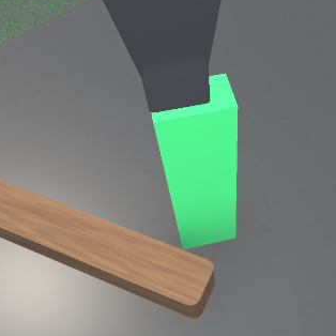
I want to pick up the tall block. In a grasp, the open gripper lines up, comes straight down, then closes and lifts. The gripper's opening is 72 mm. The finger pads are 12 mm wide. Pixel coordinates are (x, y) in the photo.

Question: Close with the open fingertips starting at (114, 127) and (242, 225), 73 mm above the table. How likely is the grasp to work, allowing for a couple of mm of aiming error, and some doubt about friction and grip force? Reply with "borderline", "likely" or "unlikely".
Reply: borderline
